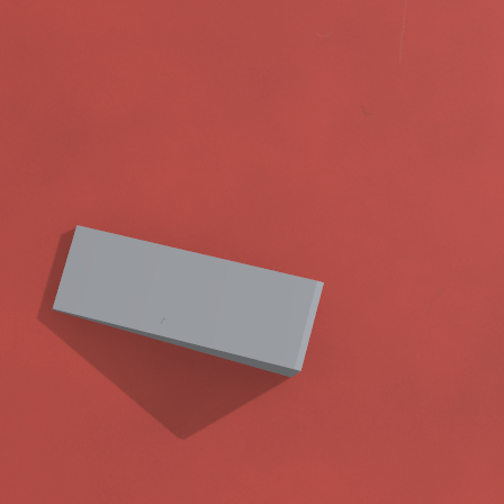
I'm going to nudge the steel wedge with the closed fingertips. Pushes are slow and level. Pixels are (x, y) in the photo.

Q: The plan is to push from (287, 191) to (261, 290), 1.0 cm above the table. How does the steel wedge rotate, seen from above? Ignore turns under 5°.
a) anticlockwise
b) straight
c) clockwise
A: c
